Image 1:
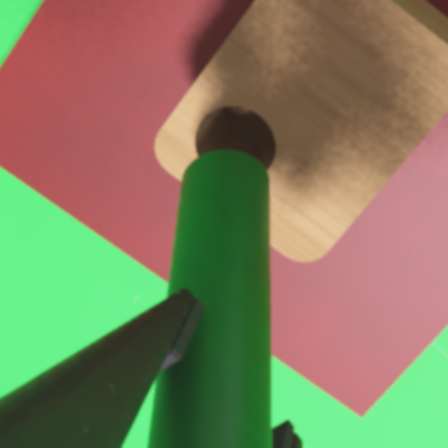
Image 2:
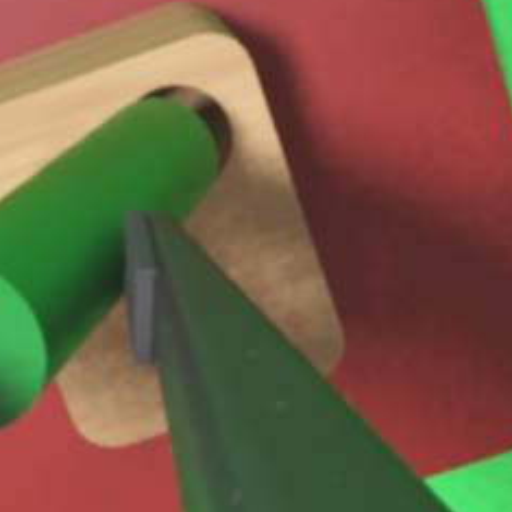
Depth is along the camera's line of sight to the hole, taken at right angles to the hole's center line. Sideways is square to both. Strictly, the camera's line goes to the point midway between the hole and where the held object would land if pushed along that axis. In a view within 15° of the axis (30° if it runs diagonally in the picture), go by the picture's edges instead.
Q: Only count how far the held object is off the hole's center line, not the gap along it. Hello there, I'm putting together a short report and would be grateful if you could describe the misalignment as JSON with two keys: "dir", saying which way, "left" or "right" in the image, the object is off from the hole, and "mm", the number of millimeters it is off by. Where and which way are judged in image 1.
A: {"dir": "right", "mm": 1}
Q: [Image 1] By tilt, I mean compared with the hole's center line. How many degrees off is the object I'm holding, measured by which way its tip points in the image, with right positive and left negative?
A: -11.3°
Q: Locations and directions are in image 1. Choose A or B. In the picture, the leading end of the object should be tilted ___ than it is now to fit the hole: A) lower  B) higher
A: A
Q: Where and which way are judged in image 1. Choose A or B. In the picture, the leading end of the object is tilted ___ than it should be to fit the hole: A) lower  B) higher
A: B
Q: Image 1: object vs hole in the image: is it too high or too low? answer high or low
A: low
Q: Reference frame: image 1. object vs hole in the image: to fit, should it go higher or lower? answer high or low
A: high
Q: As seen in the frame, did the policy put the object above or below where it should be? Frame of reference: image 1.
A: Below
